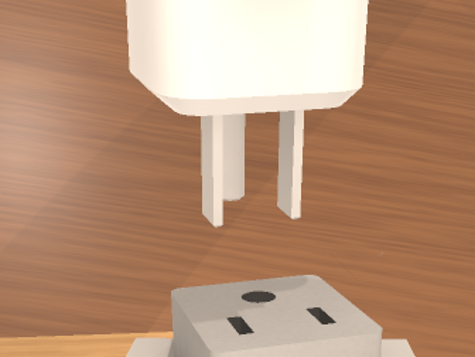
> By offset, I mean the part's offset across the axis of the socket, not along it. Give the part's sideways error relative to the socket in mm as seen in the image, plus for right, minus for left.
-4.5 mm

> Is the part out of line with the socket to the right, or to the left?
left

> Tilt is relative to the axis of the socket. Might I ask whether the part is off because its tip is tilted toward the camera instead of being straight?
No

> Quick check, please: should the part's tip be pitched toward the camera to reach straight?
Yes

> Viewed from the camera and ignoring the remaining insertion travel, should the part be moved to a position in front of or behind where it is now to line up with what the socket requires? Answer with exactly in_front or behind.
in_front
